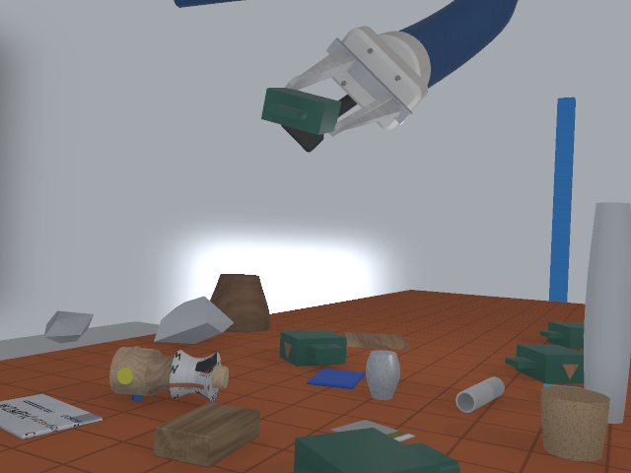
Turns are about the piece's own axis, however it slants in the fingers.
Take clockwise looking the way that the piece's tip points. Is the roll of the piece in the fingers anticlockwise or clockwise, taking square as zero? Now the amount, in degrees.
Clockwise, 29.8 degrees
